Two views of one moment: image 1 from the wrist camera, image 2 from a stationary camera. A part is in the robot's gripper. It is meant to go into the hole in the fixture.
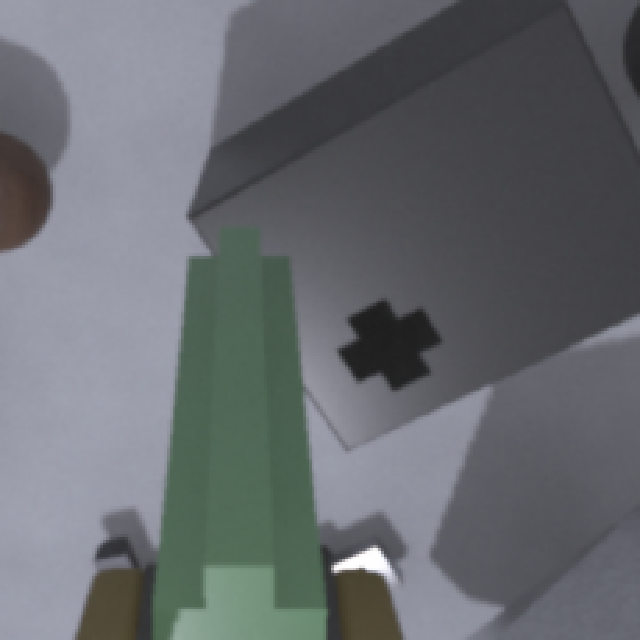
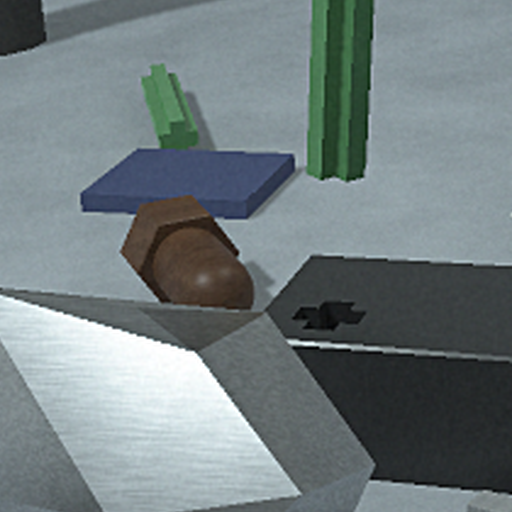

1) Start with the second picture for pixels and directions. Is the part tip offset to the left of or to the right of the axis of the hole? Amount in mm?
4 mm right
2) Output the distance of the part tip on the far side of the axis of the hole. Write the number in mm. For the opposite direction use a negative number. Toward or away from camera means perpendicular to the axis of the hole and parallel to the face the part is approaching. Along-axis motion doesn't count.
+33
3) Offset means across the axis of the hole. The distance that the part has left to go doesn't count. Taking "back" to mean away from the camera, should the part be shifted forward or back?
forward
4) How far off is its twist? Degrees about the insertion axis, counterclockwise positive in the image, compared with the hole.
-32
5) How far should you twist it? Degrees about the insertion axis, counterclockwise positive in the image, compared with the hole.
+32
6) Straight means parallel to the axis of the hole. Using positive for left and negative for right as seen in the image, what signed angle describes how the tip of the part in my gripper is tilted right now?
6°
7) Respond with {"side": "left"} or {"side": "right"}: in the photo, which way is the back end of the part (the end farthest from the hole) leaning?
{"side": "right"}
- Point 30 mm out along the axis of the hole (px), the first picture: x=391, y=441
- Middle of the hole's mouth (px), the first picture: x=389, y=346
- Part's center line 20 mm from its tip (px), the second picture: x=339, y=93
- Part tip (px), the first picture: x=239, y=274
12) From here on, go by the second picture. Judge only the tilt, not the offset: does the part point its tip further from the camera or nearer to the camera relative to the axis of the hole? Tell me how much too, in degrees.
2 deg further
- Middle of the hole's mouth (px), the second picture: x=329, y=315
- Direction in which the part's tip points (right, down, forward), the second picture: [-0.02, 0.91, 0.41]
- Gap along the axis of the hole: 24 mm
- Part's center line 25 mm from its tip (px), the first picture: x=239, y=348
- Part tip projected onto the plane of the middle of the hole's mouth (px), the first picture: x=253, y=210
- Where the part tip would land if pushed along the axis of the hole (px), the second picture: x=342, y=262
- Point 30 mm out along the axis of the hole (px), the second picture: x=320, y=194
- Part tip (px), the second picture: x=336, y=171
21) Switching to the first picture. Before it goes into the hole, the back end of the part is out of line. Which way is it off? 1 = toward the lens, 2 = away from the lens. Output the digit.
1
